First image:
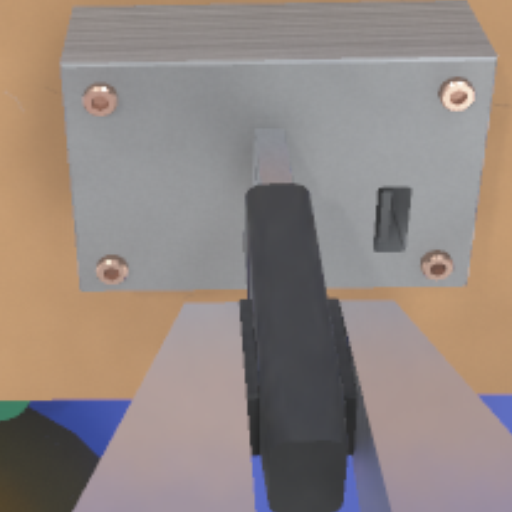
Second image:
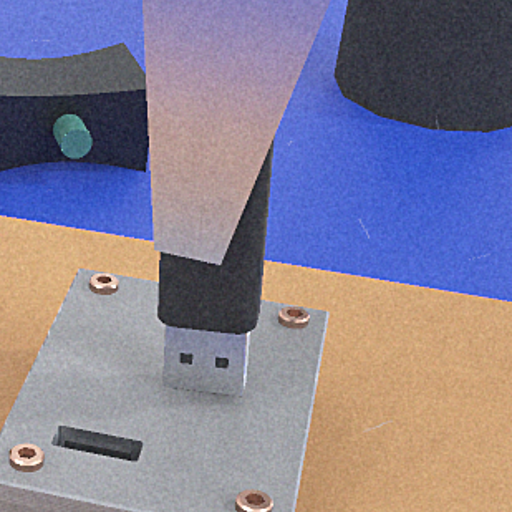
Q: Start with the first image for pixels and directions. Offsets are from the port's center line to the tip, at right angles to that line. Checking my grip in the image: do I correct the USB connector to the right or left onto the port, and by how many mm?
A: Right, 16.1 mm
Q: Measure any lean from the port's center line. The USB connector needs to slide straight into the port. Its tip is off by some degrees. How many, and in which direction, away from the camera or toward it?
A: 4 degrees, toward the camera.
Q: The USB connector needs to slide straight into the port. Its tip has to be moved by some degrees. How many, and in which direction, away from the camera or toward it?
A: 4 degrees, away from the camera.
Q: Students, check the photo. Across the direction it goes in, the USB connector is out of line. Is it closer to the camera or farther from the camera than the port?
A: Closer
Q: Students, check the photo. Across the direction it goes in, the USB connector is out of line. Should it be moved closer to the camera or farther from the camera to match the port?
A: Farther
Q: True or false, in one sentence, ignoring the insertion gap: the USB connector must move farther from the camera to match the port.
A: True, it must move farther from the camera.
